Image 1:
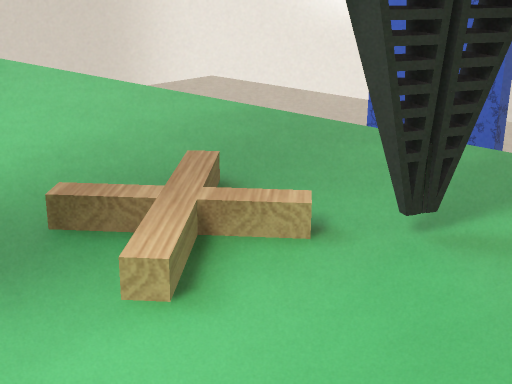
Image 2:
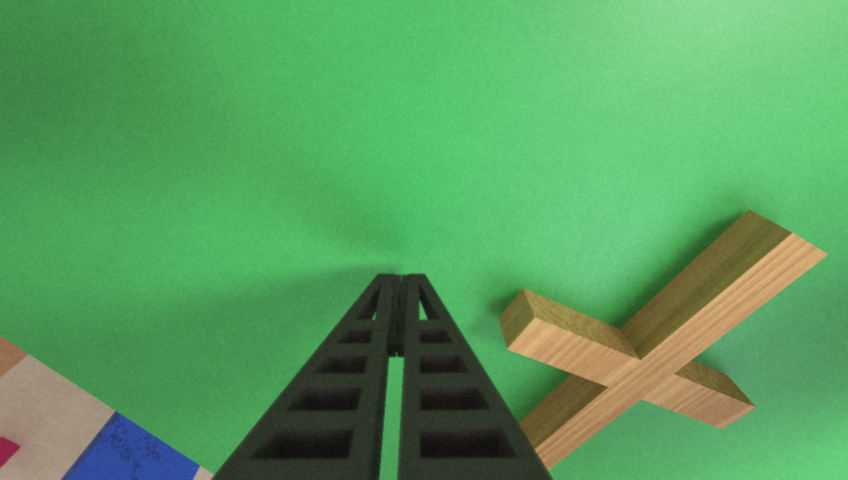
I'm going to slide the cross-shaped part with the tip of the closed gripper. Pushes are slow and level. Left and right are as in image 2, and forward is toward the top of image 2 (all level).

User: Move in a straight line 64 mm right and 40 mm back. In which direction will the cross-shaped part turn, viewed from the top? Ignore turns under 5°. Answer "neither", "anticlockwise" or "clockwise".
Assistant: anticlockwise

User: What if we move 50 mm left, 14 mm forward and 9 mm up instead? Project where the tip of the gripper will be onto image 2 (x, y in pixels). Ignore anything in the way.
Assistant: (212, 258)
